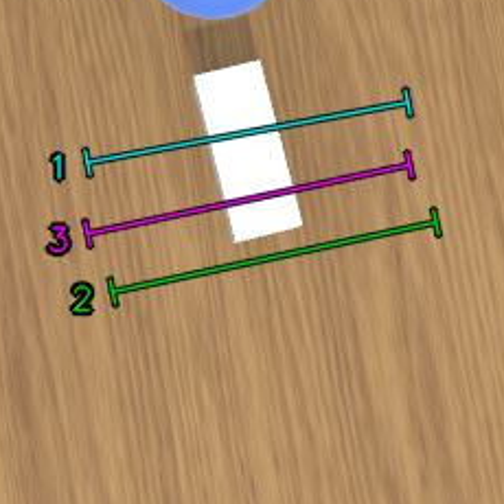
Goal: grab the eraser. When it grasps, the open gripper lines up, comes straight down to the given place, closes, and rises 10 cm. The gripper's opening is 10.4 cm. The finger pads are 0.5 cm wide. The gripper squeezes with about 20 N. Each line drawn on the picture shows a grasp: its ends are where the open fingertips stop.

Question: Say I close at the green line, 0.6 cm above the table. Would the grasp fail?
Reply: Yes
